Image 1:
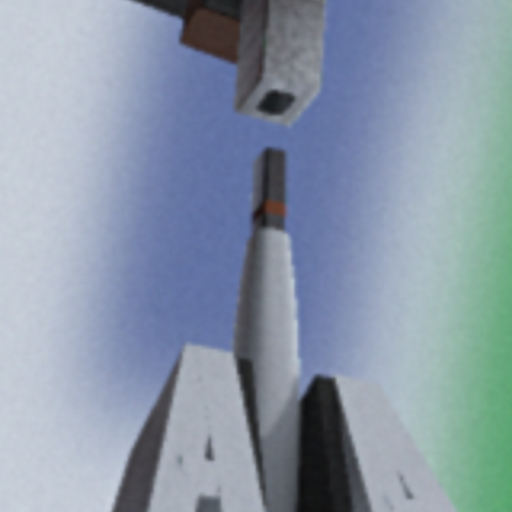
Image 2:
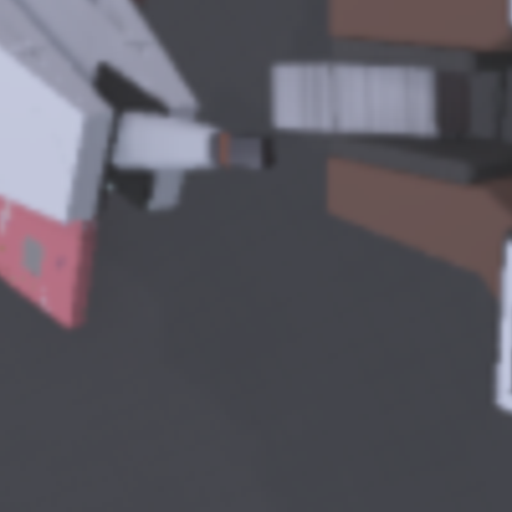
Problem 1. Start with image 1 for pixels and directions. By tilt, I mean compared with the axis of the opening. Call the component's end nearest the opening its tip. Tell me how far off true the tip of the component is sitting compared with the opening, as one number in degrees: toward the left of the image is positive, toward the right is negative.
2°

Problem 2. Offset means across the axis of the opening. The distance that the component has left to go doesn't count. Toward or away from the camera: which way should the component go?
Toward the camera

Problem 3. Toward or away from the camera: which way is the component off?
Away from the camera

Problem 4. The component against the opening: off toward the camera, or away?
away
